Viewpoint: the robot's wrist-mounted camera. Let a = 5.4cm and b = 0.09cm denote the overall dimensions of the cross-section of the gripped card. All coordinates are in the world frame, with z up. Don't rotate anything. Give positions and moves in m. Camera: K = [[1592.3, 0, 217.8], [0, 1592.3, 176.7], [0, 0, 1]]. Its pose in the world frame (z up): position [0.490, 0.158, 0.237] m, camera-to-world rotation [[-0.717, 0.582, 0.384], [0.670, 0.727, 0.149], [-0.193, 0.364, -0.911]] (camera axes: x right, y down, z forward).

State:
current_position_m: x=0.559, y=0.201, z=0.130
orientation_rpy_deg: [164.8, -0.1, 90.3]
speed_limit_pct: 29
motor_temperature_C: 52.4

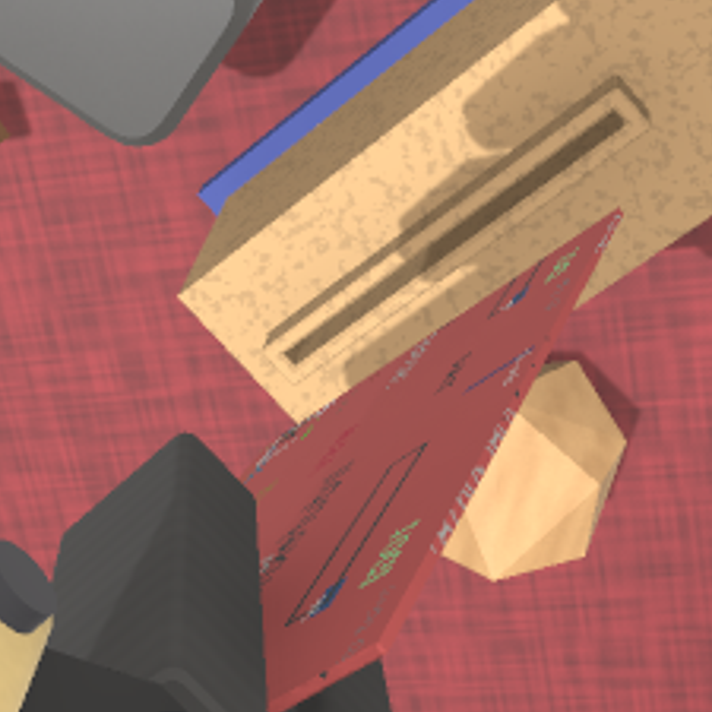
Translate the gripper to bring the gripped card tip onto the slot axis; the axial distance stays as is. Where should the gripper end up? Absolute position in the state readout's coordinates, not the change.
x=0.559, y=0.201, z=0.130
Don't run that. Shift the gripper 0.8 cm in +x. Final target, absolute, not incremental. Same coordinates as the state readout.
x=0.567, y=0.201, z=0.130
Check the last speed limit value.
29%
